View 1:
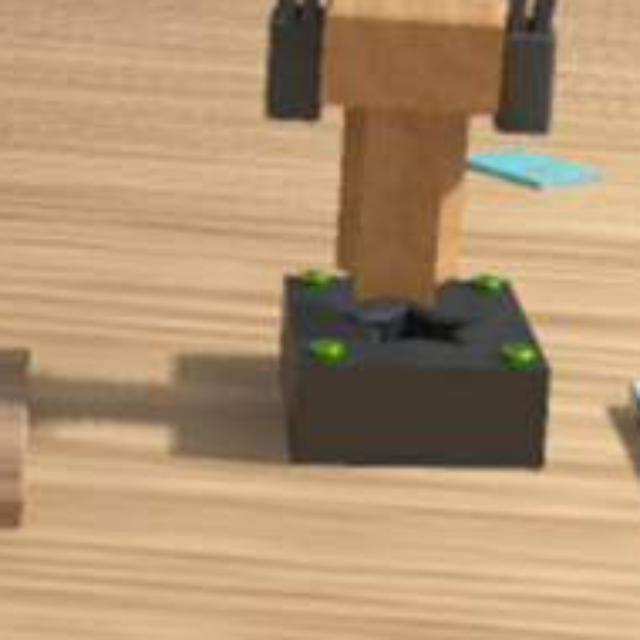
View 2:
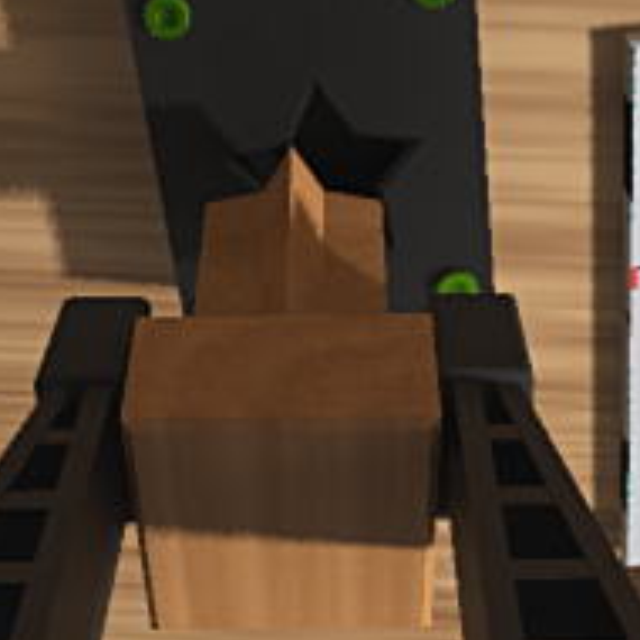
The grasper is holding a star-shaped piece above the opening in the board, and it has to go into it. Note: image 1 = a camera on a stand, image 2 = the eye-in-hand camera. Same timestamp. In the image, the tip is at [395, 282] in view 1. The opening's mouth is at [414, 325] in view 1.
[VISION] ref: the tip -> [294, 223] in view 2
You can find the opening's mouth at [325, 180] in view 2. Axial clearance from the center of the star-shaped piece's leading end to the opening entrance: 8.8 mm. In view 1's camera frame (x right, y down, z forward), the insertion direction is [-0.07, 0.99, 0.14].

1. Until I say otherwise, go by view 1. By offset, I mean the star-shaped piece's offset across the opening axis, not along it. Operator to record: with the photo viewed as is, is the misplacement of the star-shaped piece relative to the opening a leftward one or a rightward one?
Leftward
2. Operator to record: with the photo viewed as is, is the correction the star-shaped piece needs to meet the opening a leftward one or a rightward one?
Rightward
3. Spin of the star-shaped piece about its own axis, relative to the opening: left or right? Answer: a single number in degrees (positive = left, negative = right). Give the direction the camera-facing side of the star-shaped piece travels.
5.8
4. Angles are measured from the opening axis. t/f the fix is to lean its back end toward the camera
false
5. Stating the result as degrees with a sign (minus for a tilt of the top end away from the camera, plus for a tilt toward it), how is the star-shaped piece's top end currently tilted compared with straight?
+9.6°
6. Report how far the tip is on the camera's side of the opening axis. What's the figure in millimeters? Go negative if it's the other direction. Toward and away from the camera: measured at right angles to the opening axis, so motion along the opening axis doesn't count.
3
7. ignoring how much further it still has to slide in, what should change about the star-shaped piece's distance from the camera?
make it farther
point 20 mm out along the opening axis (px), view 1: [420, 222]
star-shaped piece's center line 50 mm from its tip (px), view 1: [413, 31]
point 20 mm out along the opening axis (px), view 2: [323, 240]
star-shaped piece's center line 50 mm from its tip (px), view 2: [287, 478]
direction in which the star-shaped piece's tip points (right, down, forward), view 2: [0.00, -0.65, 0.76]
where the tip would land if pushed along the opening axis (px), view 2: [296, 198]
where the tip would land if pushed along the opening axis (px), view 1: [392, 328]
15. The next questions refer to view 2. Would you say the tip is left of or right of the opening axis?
left
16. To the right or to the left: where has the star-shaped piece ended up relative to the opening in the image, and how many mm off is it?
To the left, 4 mm
